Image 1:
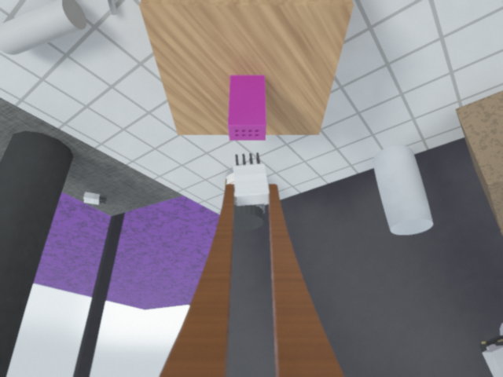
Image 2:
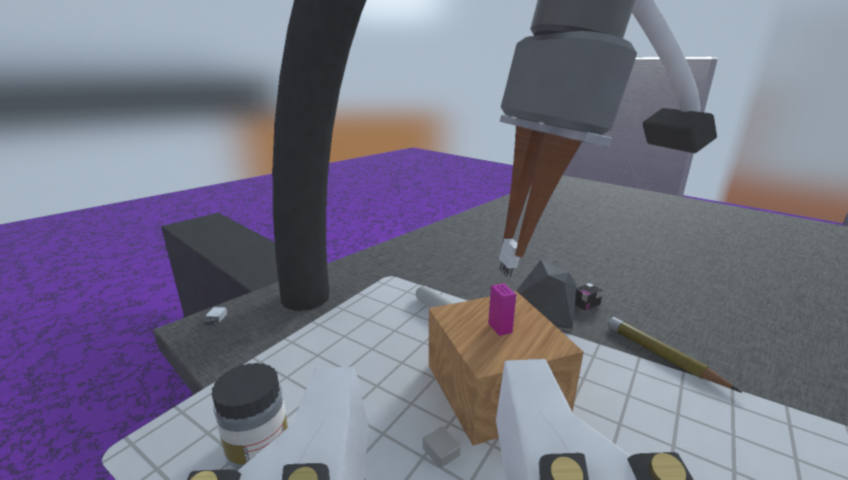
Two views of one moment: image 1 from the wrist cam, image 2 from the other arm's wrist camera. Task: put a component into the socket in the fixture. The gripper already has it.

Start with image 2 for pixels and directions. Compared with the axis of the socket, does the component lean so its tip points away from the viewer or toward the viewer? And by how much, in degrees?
Away, 1°

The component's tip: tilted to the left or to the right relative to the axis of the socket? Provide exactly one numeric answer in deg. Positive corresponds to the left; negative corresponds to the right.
9

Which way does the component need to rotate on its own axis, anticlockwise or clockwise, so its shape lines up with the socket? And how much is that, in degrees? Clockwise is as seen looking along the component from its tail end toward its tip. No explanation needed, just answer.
0°

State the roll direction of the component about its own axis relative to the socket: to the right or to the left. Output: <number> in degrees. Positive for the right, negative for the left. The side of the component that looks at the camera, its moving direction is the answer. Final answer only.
0

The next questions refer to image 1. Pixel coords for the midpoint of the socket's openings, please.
x=247, y=133

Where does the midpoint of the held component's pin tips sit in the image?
x=247, y=156

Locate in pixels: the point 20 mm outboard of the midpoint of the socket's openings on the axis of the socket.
x=246, y=164

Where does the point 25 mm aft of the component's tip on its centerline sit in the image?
x=252, y=196

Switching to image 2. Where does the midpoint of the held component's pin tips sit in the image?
x=505, y=273

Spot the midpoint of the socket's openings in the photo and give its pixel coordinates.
x=503, y=289

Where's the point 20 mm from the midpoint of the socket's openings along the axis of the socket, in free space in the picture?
x=505, y=267

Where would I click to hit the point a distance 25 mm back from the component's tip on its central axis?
x=512, y=245

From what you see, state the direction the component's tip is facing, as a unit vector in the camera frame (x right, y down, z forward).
[-0.16, 0.89, 0.43]

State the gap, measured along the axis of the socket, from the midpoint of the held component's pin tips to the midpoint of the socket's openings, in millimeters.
15 mm

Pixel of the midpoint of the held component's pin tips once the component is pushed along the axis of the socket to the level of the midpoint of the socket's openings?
x=503, y=289

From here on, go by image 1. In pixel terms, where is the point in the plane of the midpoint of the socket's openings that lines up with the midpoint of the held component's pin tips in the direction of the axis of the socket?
x=247, y=133
